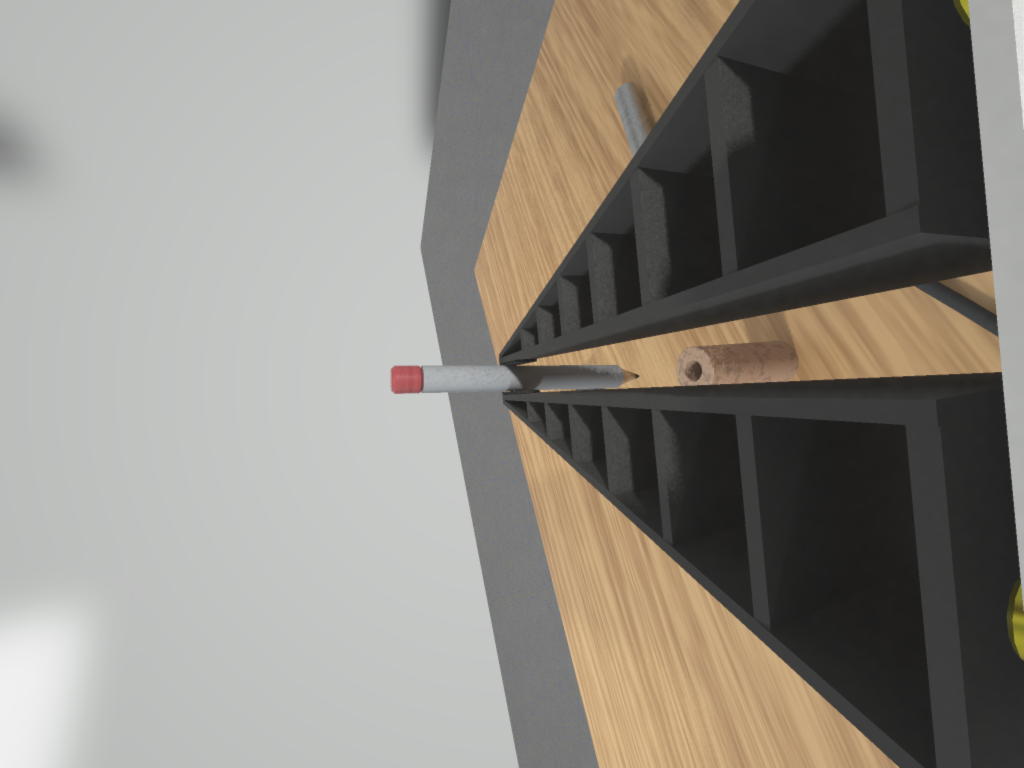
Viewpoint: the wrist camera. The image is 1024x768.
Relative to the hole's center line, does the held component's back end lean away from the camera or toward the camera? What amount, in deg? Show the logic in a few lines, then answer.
Leading end at (638, 376)
50 mm back along its center line: (527, 377)
If it were straight, that would be at (528, 386)
The difference has a component of 0.3 px toward the camera
At about 1.08 px/mm, that's 0.3 / 1.08 = 0.3 mm
Its back end leans asin(0.3 / 50) = 0° that way
Answer: 0°

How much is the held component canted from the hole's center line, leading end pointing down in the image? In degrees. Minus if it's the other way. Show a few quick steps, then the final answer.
Leading end at (638, 376)
50 mm back along its center line: (527, 377)
If it were straight, that would be at (528, 386)
The difference has a component of 9.0 px up in the image
At about 2.72 px/mm, that's 9.0 / 2.72 = 3.3 mm
Its back end leans asin(3.3 / 50) = 4° that way, so its leading end points down in the image
Answer: 4

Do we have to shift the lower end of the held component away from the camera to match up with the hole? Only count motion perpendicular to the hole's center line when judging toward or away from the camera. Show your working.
Leading end at (638, 376), hole at (693, 370)
Gap along the axis ≈ 41.3 mm
Pushed straight in, it lands at (713, 368)
Its miss has a component of 20.5 px toward the camera
Scale that way ≈ 1.74 px/mm
Offset = 20.5 / 1.74 = 11.8 mm
Answer: Yes

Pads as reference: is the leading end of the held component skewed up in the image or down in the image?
Down

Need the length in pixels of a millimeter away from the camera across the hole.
1.6

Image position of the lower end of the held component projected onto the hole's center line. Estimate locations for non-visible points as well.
(621, 377)
